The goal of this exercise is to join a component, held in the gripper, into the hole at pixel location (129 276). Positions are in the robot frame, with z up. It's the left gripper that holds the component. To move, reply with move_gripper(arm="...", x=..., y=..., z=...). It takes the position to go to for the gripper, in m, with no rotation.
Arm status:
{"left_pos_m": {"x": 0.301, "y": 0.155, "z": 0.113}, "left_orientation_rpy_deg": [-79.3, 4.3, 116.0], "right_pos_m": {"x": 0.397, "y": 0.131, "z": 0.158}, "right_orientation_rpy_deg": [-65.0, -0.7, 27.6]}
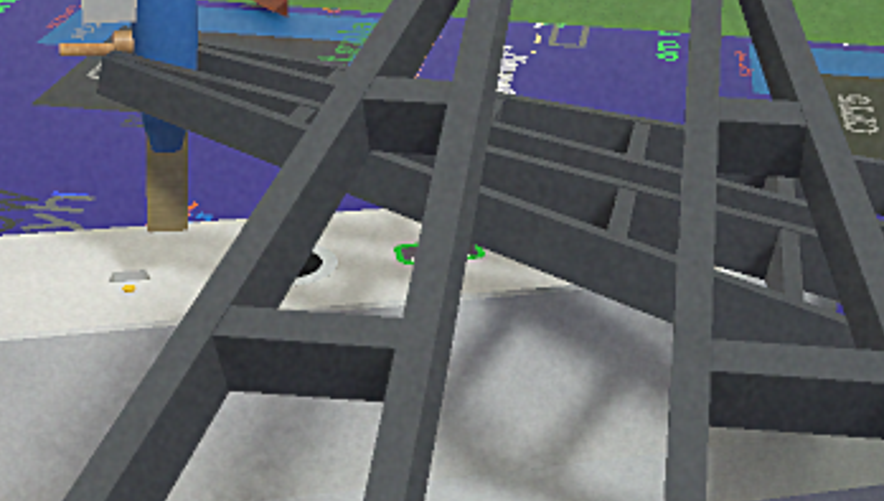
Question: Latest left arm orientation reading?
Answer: [-79.3, 4.3, 116.0]
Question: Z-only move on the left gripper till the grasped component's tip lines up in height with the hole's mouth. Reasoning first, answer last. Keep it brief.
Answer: Now at {"x": 0.301, "y": 0.155, "z": 0.113}
Move by {"x": 0.000, "y": 0.000, "z": -0.012}
x: 0.301 + 0.000 = 0.301
y: 0.155 + 0.000 = 0.155
z: 0.113 - 0.012 = 0.101
Answer: move_gripper(arm="left", x=0.301, y=0.155, z=0.101)
